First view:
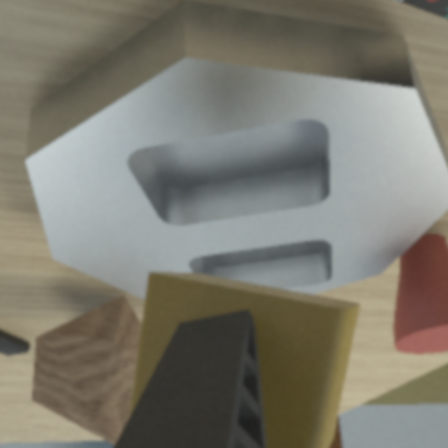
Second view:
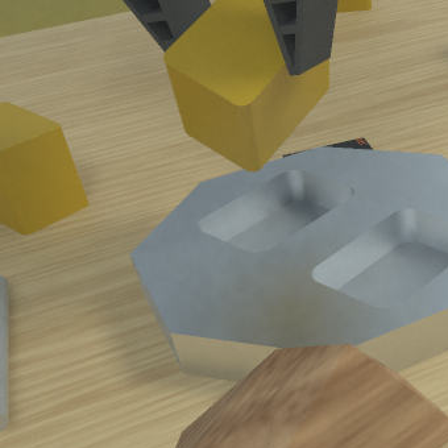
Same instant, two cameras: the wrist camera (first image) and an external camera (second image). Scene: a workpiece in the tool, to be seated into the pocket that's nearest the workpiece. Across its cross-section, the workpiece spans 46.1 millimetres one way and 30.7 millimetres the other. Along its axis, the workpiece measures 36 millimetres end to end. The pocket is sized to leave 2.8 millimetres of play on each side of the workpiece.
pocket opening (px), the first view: [235, 180]
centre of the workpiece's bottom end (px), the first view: [259, 288]
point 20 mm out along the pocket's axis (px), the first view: [239, 244]
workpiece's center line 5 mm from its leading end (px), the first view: [255, 308]
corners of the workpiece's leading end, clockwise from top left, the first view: [142, 270], [197, 273], [361, 303], [347, 309]
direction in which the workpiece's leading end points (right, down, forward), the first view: [0.16, -0.97, -0.16]
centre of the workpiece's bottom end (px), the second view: [258, 106]
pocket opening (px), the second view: [277, 207]
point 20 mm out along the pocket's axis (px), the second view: [267, 157]
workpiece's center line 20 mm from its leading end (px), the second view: [253, 67]
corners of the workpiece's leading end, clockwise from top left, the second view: [261, 41], [333, 83], [255, 176], [179, 130]
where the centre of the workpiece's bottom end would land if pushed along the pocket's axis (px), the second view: [276, 198]
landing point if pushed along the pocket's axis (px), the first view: [249, 164]
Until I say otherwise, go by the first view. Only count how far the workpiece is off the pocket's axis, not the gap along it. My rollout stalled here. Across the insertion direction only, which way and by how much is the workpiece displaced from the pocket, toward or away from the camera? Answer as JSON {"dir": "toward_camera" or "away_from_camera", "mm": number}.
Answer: {"dir": "toward_camera", "mm": 6.0}
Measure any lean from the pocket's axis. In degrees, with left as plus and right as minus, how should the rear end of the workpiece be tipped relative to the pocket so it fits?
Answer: -14°
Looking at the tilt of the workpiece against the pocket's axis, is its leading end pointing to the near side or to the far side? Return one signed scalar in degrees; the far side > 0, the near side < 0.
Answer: -29
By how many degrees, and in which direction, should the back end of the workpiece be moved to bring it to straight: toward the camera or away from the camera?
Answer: 29°, toward the camera
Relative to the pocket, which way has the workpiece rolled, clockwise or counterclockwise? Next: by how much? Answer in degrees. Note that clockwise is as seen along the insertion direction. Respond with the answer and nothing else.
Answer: 7° counterclockwise
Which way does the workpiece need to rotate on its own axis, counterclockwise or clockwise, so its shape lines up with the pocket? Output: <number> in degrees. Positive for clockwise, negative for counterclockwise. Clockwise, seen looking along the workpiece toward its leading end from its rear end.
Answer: +7
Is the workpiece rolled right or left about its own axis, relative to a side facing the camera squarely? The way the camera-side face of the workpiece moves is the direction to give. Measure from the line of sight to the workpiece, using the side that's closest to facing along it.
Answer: left
